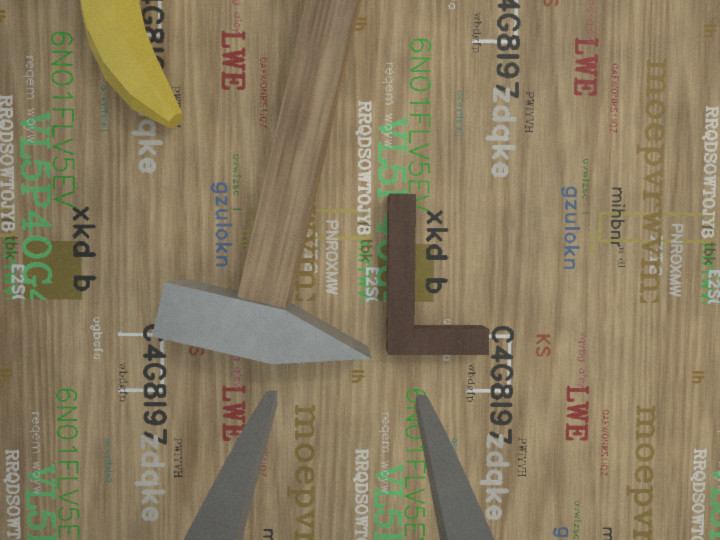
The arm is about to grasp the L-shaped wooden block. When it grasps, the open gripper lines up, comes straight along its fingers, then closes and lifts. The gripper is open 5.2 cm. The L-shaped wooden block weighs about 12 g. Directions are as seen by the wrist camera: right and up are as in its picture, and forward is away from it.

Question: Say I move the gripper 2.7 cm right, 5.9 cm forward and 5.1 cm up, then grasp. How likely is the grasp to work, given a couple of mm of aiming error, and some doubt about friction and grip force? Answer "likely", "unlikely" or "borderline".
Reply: unlikely

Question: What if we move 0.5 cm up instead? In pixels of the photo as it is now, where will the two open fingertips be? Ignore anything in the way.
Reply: (277, 382) and (416, 386)

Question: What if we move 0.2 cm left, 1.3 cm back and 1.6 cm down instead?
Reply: (264, 454) and (415, 458)

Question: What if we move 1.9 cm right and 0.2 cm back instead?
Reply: (327, 398) and (467, 402)

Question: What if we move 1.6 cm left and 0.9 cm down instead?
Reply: (235, 421) and (373, 425)

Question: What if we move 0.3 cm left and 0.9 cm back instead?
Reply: (262, 404) and (409, 408)

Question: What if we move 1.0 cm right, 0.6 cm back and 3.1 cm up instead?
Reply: (302, 315) and (445, 320)

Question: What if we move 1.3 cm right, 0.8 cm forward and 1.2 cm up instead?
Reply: (315, 359) and (447, 363)

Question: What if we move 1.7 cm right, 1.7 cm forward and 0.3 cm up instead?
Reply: (327, 377) and (451, 380)
